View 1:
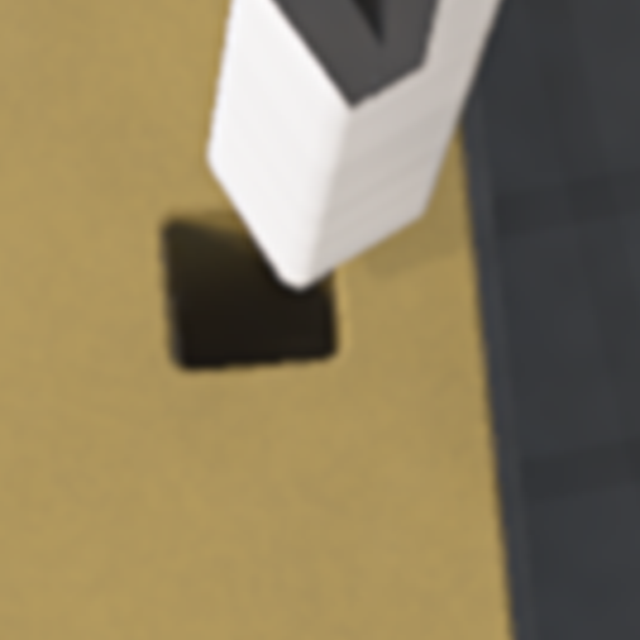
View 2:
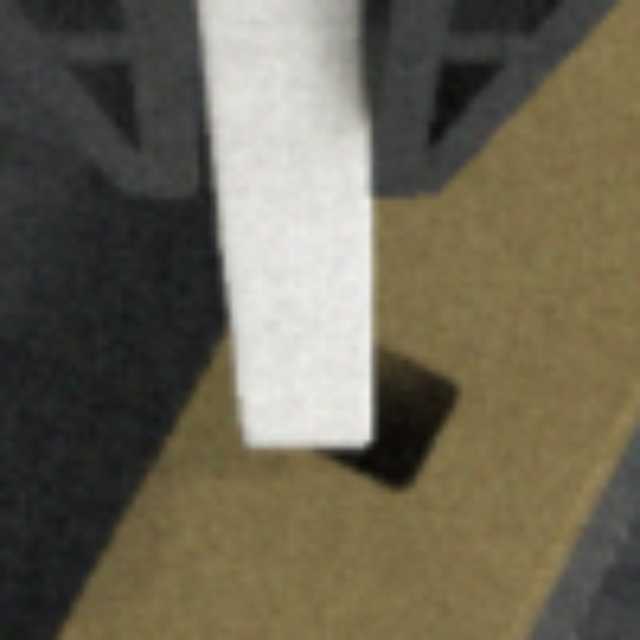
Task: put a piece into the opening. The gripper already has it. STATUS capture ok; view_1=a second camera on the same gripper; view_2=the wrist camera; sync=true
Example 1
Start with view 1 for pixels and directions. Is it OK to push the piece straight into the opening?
Not yet. Tilt the piece's upper end 5° left and 4° farther from the camera, pivoting on its leading end. Twist it 28° clockwise, as seen from its upper end. Move the piece 3.9 mm left and 3.1 mm closer to the camera. Then push it straight in.
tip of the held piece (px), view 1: [319, 178]
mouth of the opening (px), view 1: [252, 285]
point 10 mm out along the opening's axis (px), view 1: [246, 219]
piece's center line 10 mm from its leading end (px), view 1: [334, 117]
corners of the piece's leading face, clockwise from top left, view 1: [204, 151], [344, 68], [434, 206], [293, 290]
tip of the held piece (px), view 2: [306, 386]
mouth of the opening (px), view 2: [374, 410]
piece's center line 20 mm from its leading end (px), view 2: [298, 245]
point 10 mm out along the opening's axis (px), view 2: [380, 360]
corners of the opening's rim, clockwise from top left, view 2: [346, 326], [462, 383], [403, 494], [286, 436]
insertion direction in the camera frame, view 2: [0.00, 0.21, 0.98]
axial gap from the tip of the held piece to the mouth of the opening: 7.1 mm
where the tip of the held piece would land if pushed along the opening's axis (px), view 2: [305, 420]
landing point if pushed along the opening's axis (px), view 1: [320, 227]
